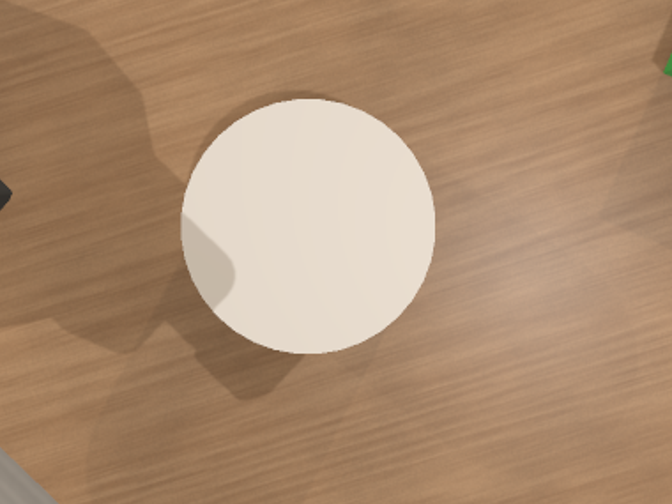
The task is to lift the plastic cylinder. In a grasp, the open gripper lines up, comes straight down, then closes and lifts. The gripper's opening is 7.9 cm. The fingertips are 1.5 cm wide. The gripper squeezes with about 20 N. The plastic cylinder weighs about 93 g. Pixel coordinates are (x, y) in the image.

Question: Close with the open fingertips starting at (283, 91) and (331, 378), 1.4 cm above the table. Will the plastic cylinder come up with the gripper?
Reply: Yes
